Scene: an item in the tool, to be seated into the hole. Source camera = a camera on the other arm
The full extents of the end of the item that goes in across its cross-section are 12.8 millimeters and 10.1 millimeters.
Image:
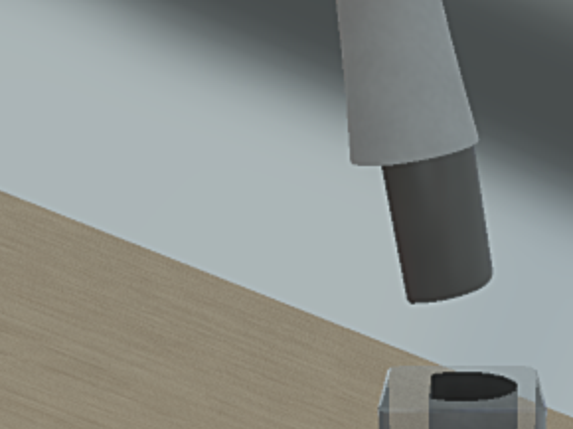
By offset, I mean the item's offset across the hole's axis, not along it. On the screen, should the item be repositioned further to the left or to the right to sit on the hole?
It should be repositioned further to the right.
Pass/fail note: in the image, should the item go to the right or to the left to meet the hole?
To the right
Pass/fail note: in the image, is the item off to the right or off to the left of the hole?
Off to the left
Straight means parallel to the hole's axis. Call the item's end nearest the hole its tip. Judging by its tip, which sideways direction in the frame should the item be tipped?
Left
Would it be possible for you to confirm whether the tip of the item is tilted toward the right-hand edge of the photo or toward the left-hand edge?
It is tilted toward the right-hand edge.
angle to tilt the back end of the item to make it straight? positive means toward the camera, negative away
-6°
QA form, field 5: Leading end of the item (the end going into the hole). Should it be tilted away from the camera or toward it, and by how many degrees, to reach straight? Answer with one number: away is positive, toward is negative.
-6°
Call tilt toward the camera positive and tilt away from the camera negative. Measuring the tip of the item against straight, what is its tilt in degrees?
-6°
